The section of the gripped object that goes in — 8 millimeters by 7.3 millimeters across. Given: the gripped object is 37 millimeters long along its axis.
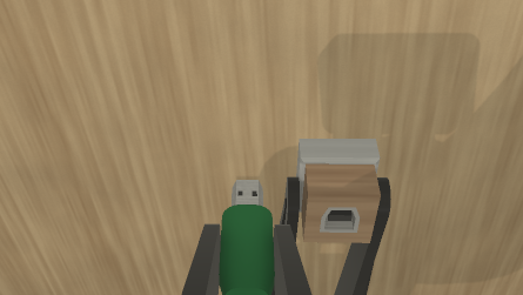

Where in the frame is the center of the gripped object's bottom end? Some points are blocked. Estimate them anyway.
(247, 189)

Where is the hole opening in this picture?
(340, 220)

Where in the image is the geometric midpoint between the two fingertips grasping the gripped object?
(247, 244)

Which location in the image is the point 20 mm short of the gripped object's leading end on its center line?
(247, 245)

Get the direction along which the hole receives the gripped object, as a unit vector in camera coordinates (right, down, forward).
[0.04, -0.73, 0.68]

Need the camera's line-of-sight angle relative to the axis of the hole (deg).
46

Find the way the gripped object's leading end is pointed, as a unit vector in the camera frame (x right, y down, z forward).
[0.03, -0.71, 0.71]

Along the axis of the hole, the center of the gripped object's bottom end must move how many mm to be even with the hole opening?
2.6 mm

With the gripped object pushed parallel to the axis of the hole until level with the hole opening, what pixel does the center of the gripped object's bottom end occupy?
(247, 183)

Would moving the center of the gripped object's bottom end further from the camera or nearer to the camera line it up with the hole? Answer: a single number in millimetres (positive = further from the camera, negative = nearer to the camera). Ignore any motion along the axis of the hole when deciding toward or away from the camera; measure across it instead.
15.7

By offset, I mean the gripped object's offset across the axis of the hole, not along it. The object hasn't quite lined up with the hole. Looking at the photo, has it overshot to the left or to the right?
It has overshot to the left.

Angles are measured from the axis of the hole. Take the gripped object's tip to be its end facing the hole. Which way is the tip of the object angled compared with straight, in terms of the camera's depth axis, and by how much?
Away from the camera, 2°

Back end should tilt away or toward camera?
away
